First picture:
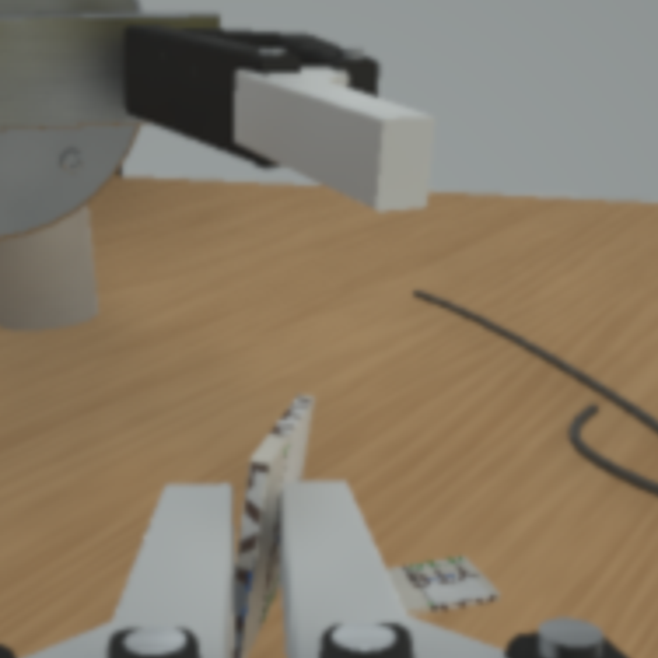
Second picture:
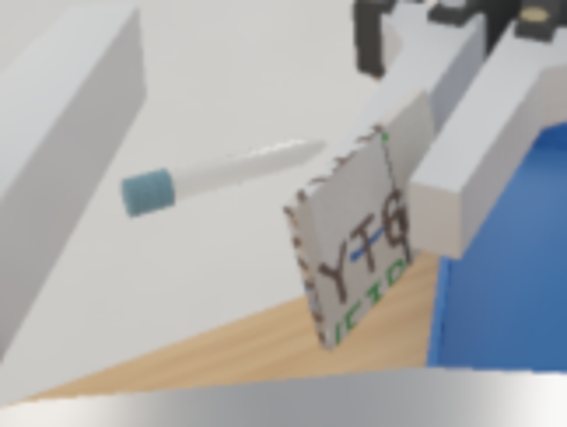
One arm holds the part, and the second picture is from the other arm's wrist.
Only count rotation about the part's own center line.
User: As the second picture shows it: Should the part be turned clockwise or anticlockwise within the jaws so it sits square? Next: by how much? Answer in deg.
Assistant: clockwise, 9.5°
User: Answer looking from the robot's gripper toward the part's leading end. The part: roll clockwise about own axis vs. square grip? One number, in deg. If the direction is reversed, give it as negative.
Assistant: 9.5
